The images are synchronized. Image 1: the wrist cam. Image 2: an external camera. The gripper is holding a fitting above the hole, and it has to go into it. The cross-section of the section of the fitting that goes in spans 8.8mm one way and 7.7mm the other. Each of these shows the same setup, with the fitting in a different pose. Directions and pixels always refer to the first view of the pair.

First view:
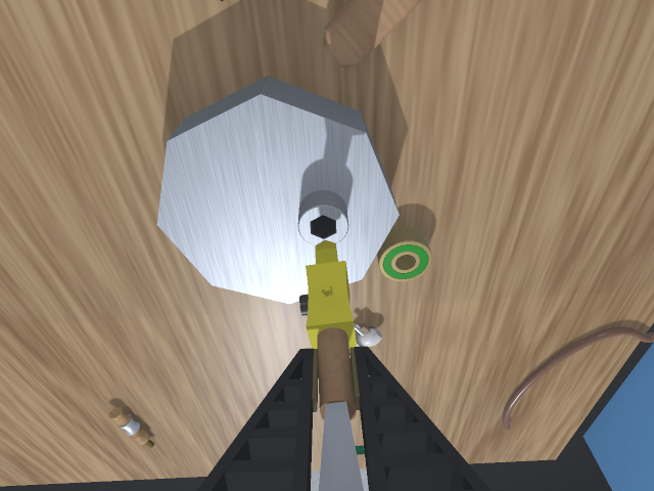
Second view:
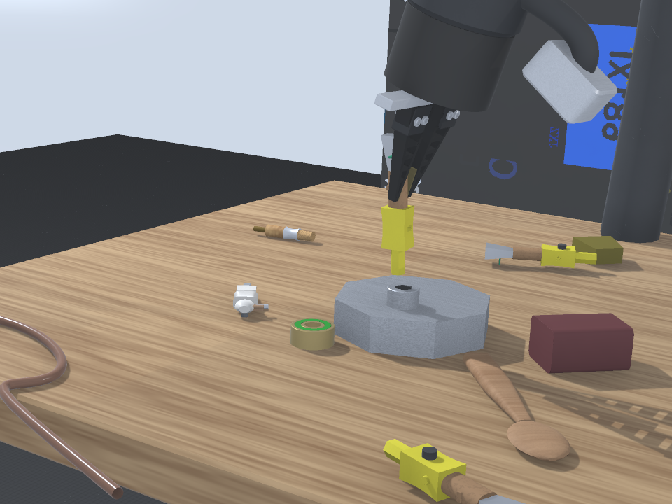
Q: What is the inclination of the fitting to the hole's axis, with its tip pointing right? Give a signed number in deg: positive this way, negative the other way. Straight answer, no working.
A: -2
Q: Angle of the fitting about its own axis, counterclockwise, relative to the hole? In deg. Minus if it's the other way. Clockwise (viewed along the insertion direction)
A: +5
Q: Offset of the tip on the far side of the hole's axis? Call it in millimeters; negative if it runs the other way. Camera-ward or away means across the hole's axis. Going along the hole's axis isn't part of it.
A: +4
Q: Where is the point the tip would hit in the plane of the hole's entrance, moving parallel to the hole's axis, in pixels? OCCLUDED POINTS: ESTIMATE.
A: (325, 235)

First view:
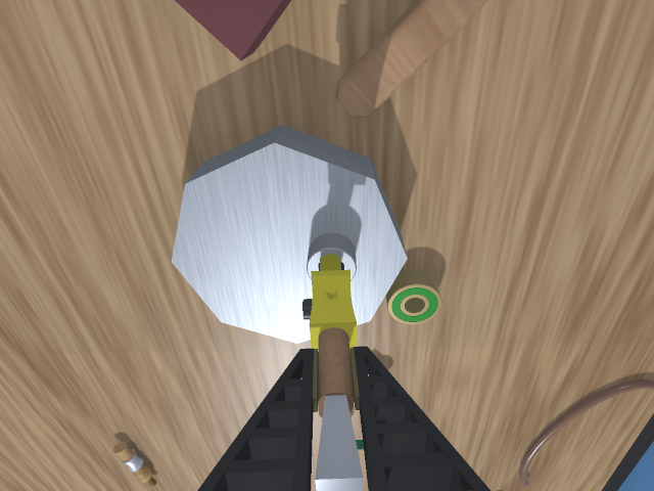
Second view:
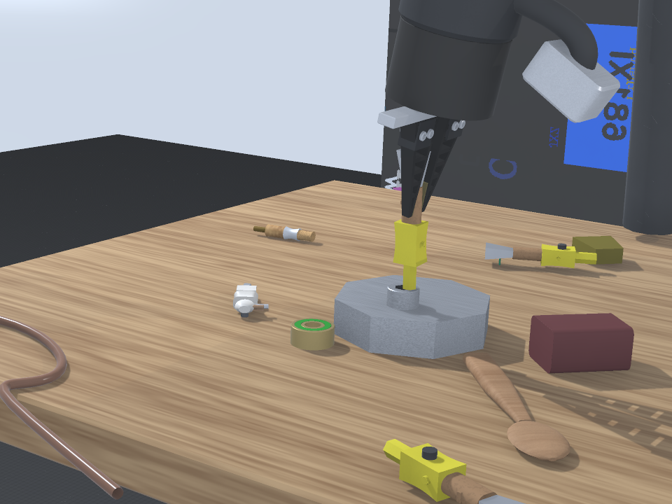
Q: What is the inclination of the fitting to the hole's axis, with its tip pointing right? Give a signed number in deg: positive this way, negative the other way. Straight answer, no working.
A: -3
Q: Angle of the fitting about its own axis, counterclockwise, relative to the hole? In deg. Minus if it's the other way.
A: 0
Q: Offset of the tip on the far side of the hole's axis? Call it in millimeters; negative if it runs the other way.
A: -4
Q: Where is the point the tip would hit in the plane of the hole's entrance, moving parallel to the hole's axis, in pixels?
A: (330, 261)

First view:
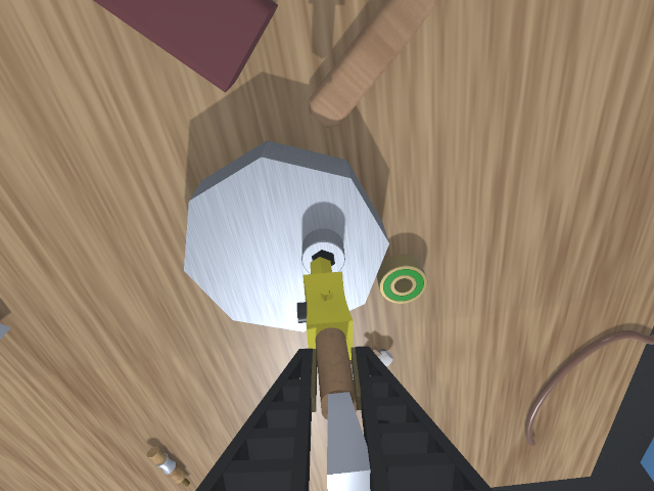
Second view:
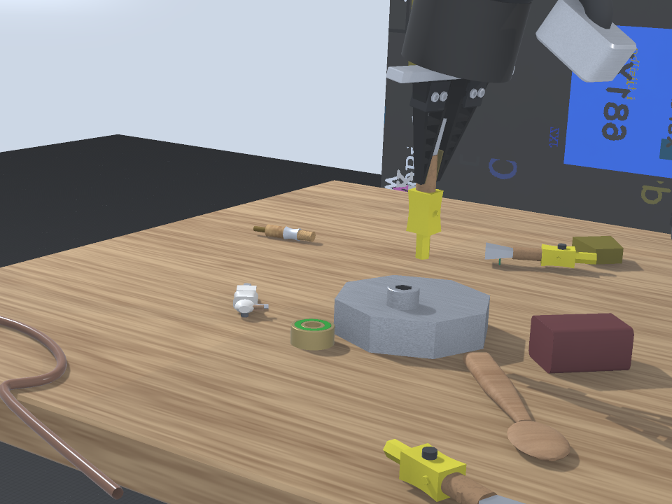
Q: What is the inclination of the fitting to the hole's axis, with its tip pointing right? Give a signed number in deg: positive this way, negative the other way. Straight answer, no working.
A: -3
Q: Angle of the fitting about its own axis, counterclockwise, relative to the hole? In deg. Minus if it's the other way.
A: -6
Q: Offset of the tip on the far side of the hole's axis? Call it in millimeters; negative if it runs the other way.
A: -11
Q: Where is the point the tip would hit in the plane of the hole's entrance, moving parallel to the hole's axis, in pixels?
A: (319, 238)

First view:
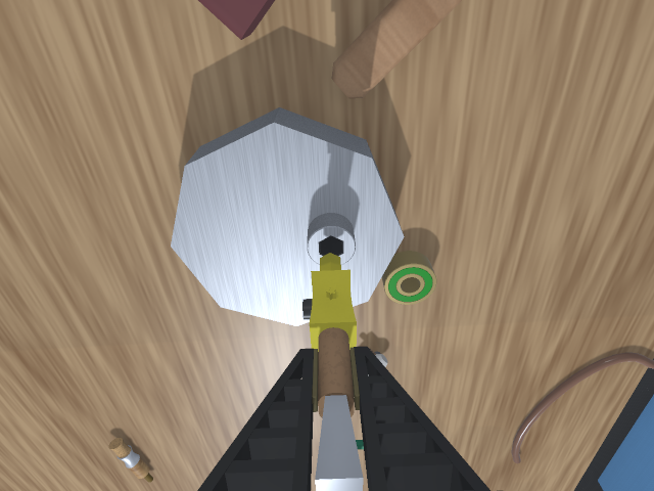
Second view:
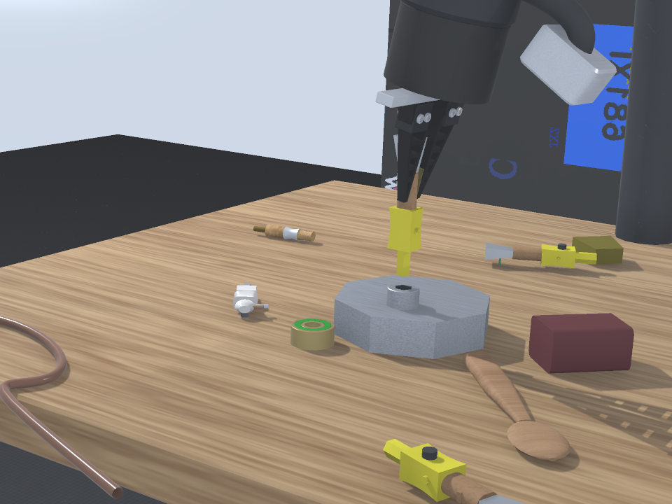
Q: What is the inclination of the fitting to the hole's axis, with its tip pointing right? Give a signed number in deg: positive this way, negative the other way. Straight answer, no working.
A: 0
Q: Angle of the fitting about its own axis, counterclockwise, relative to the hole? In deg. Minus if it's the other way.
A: 0
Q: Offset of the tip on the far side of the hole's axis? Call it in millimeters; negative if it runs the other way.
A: +1
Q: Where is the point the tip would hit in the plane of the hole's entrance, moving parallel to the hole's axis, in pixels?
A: (329, 250)

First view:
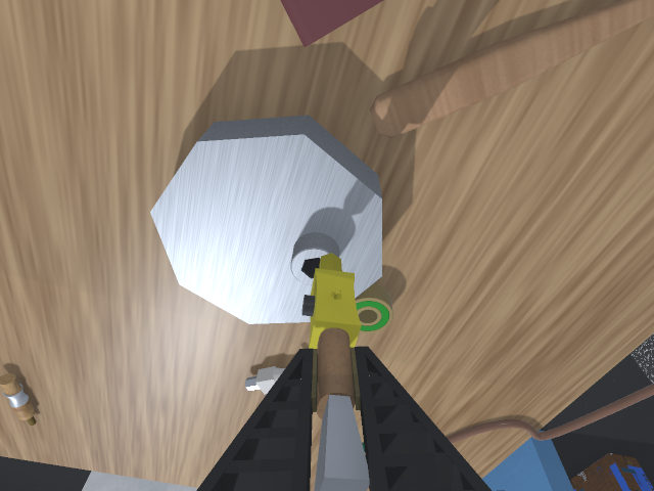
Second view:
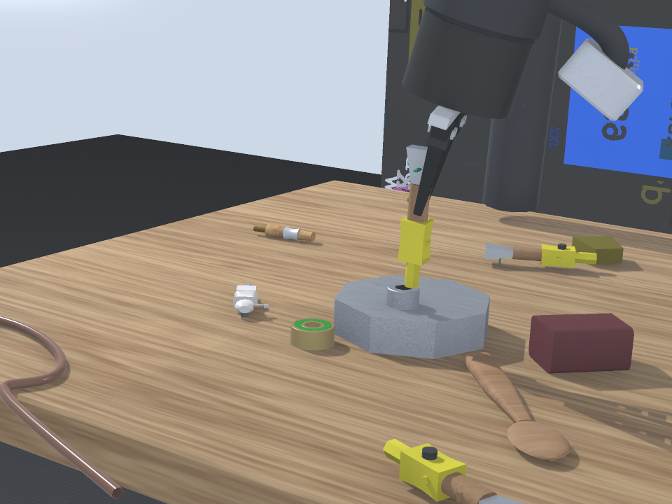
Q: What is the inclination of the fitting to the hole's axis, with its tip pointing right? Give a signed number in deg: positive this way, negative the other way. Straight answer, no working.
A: -3
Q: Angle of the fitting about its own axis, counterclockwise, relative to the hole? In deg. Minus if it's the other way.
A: +8
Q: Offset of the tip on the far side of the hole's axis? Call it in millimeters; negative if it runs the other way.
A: -6
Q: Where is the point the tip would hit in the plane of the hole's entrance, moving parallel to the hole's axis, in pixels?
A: (330, 256)
